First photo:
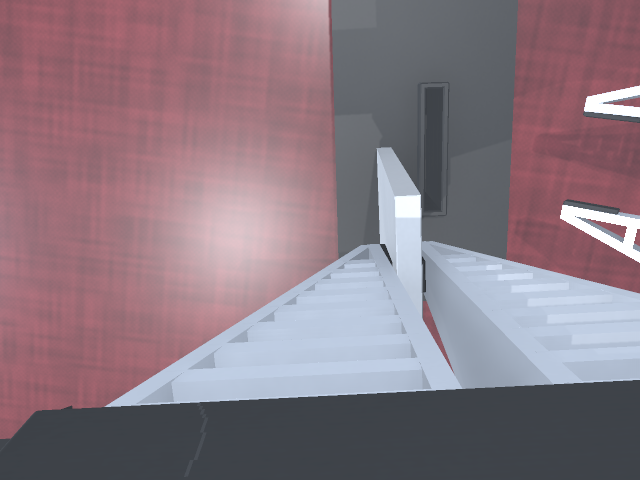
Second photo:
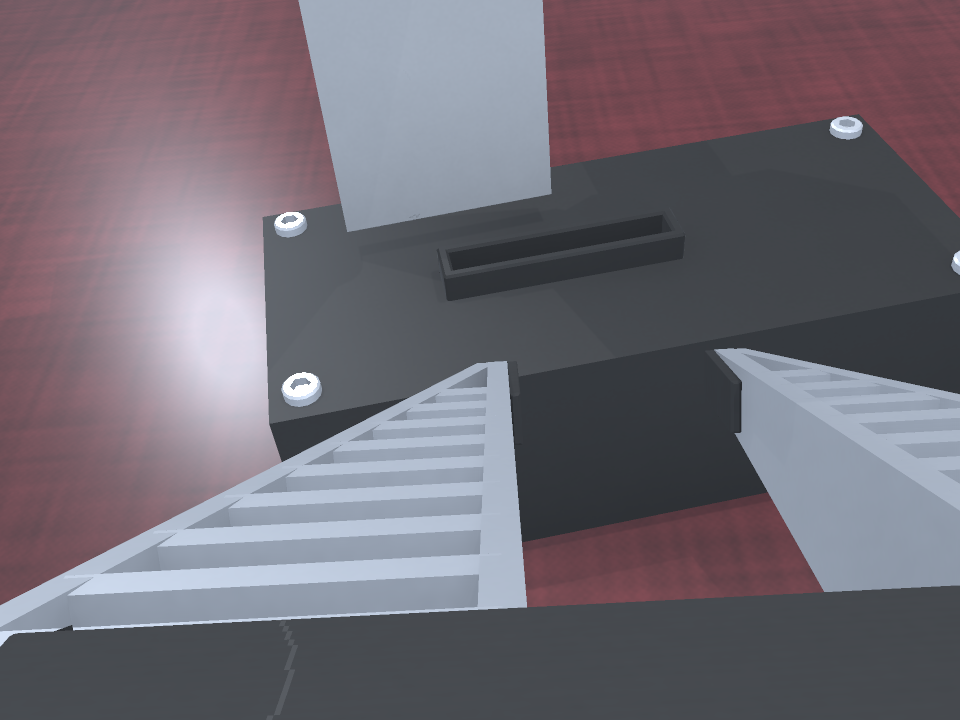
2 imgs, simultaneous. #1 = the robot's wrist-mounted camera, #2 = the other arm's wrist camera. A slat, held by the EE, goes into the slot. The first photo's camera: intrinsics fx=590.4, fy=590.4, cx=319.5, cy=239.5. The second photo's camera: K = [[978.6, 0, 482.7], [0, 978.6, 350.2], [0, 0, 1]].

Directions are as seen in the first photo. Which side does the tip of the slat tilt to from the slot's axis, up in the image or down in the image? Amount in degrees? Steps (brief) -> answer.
Tip at x=385, y=206
50 mm back along its center line: x=395, y=244
If it were straight, that would be at x=401, y=245
The difference has a component of 0.4 px up in the image
At about 3.94 px/mm, that's 0.4 / 3.94 = 0.1 mm
Its tail end leans asin(0.1 / 50) = 0° that way
So: 0°

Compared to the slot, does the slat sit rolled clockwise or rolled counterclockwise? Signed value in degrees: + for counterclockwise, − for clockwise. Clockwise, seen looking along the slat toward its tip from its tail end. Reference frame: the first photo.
1

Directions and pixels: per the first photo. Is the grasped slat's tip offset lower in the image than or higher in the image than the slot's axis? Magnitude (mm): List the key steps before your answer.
Tip at x=385, y=206, slot at x=433, y=151
Gap along the axis ≈ 0.3 mm
Pushed straight in, it lands at x=385, y=205
Its miss has a component of 54.9 px down in the image
Scale that way ≈ 3.08 px/mm
Offset = 54.9 / 3.08 = 17.8 mm
So: 17.8 mm lower

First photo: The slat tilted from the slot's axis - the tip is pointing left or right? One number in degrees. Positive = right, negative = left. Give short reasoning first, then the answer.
Tip at x=385, y=206
50 mm back along its center line: x=395, y=244
If it were straight, that would be at x=401, y=245
The difference has a component of 6.0 px left
At about 4.09 px/mm, that's 6.0 / 4.09 = 1.5 mm
Its tail end leans asin(1.5 / 50) = 2° that way, so its tip points right
So: 2

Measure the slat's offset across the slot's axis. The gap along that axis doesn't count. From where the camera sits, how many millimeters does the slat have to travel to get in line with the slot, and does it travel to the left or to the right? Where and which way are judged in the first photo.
14.9 mm, to the right

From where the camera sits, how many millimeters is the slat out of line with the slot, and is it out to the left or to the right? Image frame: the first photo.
14.9 mm, to the left

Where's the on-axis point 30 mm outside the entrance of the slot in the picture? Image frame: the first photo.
x=451, y=162

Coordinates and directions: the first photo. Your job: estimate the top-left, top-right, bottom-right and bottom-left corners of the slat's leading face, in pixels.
x=376, y=147, x=391, y=147, x=394, y=261, x=380, y=262

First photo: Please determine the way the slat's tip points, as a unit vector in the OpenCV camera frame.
[0.06, -0.25, 0.97]

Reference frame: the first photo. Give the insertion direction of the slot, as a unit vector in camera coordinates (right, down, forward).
[0.03, -0.25, 0.97]

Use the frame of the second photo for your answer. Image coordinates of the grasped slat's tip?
x=448, y=207

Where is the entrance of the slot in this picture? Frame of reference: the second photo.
x=560, y=240

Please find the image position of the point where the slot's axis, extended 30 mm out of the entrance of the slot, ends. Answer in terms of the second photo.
x=554, y=82

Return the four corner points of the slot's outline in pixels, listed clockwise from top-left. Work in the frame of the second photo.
x=448, y=250, x=662, y=212, x=672, y=229, x=453, y=268

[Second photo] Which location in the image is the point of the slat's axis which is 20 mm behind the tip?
x=435, y=108

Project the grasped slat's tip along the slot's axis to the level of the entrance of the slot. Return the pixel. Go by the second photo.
x=448, y=208
